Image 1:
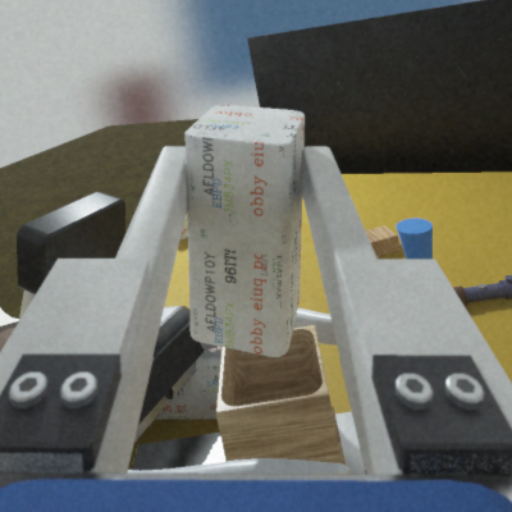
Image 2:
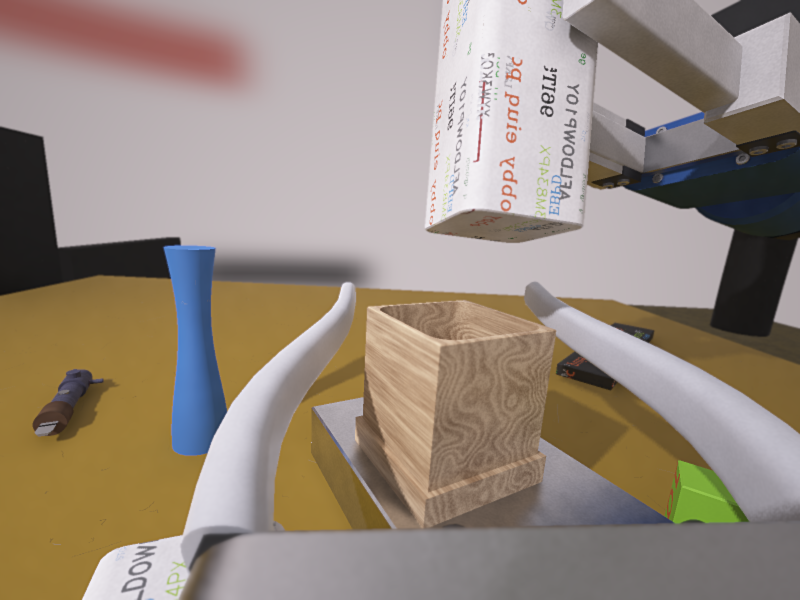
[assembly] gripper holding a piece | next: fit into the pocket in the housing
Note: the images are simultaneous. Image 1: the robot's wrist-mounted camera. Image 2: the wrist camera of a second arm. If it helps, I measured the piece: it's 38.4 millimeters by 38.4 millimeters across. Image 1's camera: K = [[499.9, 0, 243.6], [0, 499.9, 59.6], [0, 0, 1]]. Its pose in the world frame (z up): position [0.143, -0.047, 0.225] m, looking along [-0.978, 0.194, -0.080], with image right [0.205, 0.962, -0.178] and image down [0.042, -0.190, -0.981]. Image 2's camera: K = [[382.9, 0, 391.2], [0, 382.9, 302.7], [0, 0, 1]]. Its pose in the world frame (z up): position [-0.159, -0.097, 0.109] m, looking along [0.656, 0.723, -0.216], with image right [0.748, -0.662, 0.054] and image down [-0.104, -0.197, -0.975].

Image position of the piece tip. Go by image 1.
x=247, y=314

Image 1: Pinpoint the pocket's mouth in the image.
x=270, y=364

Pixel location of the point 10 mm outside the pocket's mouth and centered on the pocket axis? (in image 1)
x=266, y=342

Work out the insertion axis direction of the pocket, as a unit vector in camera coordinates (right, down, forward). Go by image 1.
[0.18, 0.98, 0.08]

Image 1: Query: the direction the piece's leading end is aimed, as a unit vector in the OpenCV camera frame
[0.00, 0.98, 0.21]

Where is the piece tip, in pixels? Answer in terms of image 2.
x=496, y=229

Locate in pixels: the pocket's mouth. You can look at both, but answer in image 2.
x=455, y=317

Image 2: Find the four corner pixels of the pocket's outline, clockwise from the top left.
x=372, y=307, x=464, y=300, x=549, y=328, x=441, y=342

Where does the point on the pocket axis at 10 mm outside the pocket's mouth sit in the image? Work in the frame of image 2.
x=458, y=287

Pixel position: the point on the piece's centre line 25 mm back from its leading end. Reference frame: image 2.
x=503, y=151

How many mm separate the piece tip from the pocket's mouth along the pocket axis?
29.3 mm

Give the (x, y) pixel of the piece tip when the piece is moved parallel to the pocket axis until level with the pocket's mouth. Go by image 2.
x=486, y=318

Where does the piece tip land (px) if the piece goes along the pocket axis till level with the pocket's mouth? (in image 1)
x=260, y=382

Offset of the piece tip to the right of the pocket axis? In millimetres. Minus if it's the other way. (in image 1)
-5.5

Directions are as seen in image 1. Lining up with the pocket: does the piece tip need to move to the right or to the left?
right

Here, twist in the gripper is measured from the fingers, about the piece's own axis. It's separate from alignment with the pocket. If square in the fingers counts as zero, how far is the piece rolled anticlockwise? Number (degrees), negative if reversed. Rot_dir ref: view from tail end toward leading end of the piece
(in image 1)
-14.5

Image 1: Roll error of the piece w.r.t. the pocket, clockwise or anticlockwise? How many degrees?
14.5° clockwise

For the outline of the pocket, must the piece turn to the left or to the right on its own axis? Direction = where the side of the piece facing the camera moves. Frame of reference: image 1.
right

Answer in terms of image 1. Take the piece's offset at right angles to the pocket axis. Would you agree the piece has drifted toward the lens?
Yes

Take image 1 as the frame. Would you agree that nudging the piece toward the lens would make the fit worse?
Yes

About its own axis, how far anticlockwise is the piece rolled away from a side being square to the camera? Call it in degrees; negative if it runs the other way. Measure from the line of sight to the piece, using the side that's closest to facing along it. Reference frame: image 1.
-14.3

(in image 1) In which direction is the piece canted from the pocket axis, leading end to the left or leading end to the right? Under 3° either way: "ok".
left

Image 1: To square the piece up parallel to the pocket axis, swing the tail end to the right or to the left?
left

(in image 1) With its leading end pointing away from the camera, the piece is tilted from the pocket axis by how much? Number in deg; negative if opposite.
+8.4

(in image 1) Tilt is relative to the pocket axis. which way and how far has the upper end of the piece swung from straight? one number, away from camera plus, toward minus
-8.4°
